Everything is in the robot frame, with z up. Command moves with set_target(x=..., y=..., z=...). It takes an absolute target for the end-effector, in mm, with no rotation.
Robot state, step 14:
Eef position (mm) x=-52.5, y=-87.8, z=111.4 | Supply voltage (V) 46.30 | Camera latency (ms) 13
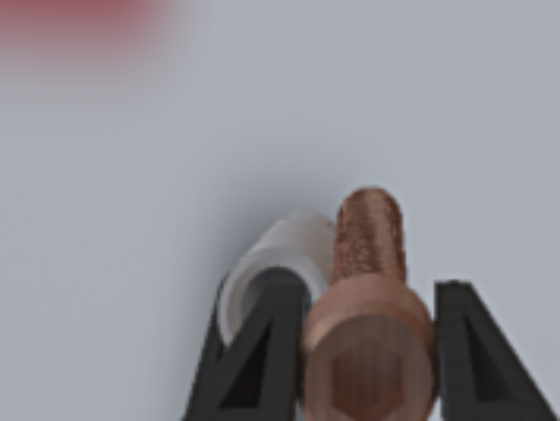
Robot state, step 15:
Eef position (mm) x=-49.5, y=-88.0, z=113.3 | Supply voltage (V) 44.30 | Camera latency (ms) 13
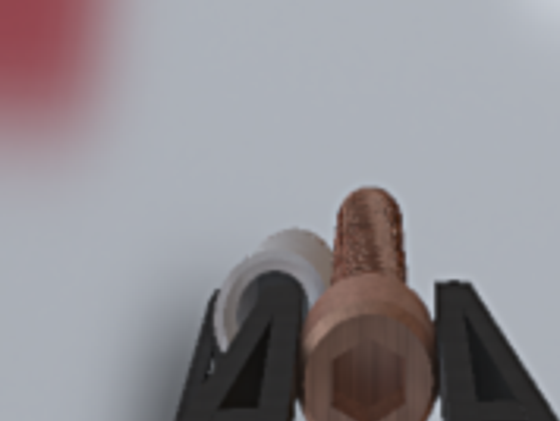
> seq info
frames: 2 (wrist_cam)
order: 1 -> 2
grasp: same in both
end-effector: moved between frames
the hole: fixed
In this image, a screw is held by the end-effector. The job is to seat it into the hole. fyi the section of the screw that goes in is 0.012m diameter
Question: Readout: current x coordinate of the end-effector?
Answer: -49.5 mm
